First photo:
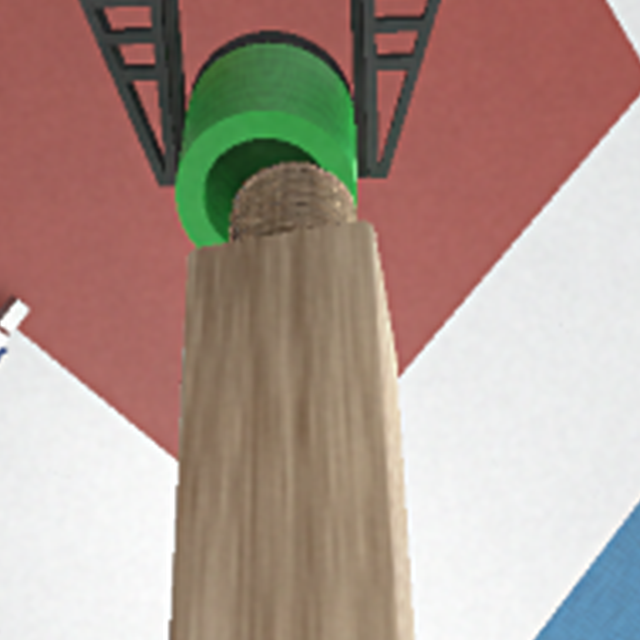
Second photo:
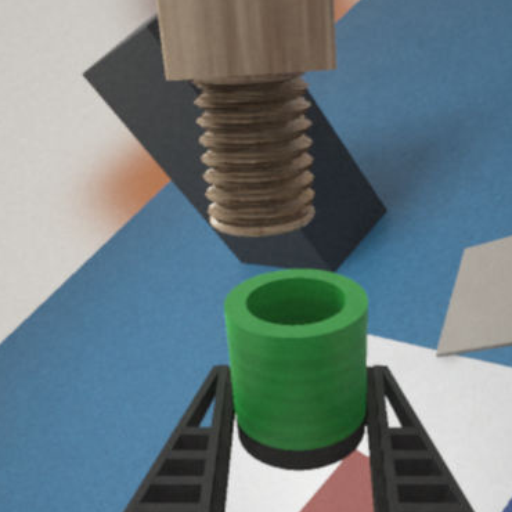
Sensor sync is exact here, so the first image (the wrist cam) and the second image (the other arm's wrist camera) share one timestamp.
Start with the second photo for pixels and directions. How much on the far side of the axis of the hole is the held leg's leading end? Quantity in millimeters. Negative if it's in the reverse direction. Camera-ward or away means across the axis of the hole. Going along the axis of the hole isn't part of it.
-5

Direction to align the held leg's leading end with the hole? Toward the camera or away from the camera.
Away

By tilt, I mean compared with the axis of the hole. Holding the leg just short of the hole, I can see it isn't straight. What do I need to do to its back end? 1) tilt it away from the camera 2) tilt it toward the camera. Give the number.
2

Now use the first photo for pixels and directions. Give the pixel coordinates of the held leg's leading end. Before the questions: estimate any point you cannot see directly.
(294, 218)

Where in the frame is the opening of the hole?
(266, 198)

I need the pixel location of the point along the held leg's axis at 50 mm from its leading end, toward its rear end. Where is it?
(297, 474)

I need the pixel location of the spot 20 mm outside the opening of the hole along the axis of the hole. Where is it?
(261, 273)

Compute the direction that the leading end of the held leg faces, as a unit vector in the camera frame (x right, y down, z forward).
[-0.01, -0.69, 0.73]

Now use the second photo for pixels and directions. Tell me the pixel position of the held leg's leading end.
(262, 219)

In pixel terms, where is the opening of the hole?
(296, 299)

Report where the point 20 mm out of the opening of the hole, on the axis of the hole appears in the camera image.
(291, 185)

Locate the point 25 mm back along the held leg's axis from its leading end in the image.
(247, 36)

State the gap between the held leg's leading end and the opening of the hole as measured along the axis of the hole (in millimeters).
17 mm

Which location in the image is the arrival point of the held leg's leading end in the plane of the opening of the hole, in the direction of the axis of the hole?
(269, 316)

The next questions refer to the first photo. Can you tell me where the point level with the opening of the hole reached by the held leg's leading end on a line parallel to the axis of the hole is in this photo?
(295, 158)

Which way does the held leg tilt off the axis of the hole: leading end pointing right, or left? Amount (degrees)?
Left, 1 degree

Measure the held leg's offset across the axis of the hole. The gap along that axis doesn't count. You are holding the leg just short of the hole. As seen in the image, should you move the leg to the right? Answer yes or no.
No
